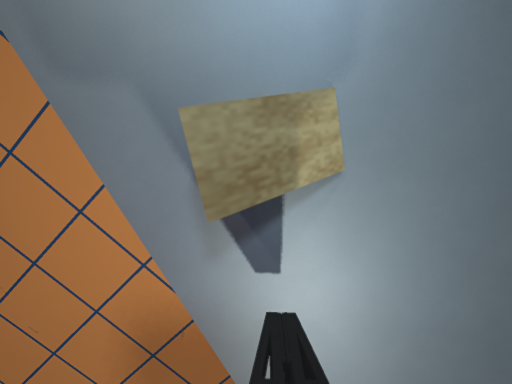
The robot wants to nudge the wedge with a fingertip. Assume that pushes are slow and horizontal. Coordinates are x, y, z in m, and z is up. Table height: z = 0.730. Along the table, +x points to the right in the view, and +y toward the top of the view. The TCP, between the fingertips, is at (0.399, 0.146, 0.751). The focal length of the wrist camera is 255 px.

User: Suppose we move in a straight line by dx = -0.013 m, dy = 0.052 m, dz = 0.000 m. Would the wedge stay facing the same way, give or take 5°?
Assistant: No

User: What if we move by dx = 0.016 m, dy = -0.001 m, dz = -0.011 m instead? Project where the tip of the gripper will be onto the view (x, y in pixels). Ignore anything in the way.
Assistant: (315, 307)

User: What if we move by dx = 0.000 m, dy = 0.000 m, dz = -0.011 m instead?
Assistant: (278, 303)

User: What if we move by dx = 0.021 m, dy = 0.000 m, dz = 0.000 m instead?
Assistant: (335, 324)

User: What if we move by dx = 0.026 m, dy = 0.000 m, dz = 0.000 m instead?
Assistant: (349, 324)

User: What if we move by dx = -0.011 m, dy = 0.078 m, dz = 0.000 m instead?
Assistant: (249, 110)
